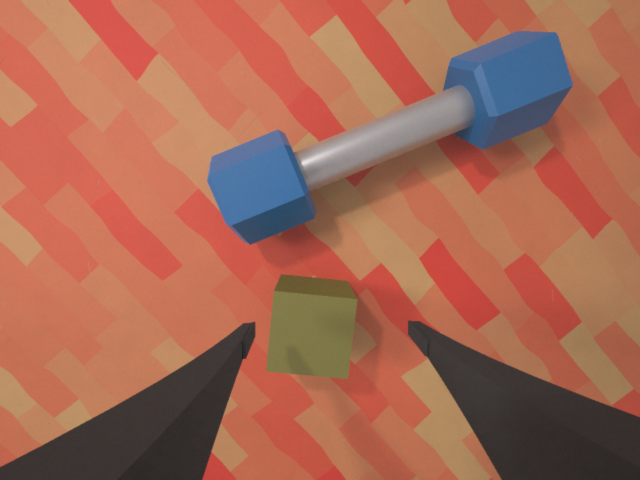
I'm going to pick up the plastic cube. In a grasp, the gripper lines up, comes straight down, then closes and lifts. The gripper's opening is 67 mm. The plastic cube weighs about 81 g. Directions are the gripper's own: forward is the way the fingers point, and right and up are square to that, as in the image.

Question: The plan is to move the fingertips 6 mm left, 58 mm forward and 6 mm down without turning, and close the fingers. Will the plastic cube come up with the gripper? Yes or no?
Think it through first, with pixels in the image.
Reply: Open fingertips: [260, 303] and [369, 302]
Their height above the table: 18 mm
Way in: clear.
The fingers overlap it by 27 mm from their tips.
Width at the pads: 45 mm
Once gripped, the pads press on it about 5° from head-on.
Weight: about 81 g
Center of mass: [311, 321], 10 mm horizontally from the middle of where it's gripped
The pads can hold that.
Answer: Yes

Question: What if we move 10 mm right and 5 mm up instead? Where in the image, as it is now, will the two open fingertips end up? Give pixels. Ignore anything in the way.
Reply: [278, 317] and [430, 316]

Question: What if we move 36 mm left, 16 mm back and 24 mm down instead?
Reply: [157, 402] and [327, 400]

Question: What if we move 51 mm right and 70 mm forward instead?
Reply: [351, 289] and [452, 288]
